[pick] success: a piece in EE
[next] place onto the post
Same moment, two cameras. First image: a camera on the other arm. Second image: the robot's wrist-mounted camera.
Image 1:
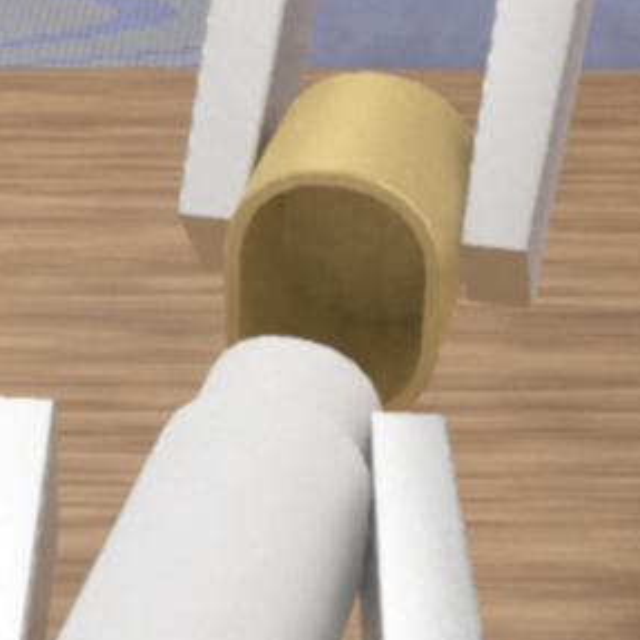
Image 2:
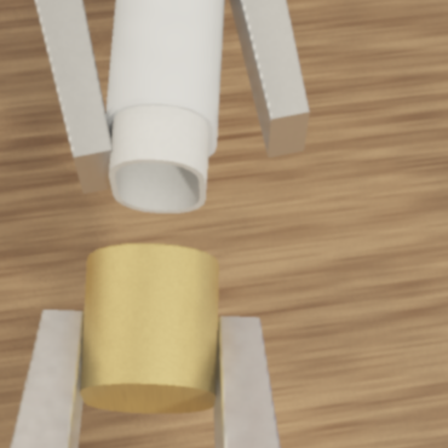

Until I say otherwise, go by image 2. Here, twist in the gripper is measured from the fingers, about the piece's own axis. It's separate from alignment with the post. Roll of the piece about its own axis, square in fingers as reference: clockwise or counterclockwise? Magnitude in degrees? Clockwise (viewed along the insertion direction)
2° counterclockwise
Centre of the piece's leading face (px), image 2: [153, 268]
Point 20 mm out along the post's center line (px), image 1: [345, 315]
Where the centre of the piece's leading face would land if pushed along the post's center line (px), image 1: [287, 400]
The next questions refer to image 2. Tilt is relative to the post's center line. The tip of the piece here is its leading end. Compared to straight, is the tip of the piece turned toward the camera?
Yes
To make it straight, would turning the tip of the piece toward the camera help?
No
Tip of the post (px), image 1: [291, 443]
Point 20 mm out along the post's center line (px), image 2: [149, 305]
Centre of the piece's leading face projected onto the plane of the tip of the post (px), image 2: [160, 176]
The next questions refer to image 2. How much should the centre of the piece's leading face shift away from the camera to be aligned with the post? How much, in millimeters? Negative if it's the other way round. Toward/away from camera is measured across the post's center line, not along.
+4.4
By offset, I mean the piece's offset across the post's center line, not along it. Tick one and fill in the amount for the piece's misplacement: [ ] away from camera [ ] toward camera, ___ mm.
Toward camera, 4.4 mm
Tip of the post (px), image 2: [158, 187]
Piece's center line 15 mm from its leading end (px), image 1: [363, 224]
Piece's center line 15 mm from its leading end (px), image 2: [150, 363]
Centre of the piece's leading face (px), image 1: [330, 302]
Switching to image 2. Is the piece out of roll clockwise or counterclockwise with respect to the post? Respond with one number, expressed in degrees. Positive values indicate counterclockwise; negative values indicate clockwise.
-2
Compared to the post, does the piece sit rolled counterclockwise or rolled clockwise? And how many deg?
2° clockwise
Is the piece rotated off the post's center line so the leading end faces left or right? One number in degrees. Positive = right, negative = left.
-2
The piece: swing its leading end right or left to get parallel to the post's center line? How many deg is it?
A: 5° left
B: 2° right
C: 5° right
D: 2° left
B
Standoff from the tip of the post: 15.4 mm
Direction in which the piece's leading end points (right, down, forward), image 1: [-0.21, 0.54, -0.81]
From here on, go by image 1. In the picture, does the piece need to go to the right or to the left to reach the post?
It needs to go to the right.
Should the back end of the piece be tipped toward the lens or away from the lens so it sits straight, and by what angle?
Toward the lens, 4°
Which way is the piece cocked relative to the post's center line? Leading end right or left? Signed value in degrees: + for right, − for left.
+1
